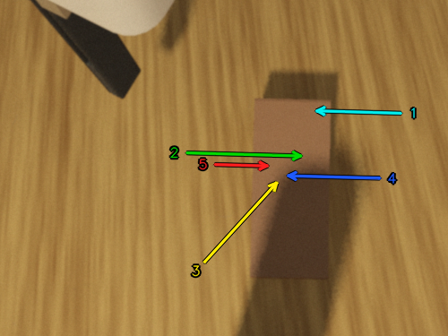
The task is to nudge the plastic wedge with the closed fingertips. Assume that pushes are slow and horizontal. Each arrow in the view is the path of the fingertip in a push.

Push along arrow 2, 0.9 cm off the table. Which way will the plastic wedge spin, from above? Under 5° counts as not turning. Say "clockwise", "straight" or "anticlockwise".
clockwise

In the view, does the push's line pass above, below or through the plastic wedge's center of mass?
Above it

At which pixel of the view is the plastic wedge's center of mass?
(289, 170)

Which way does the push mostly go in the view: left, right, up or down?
right

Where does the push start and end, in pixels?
From (187, 152) to (300, 155)
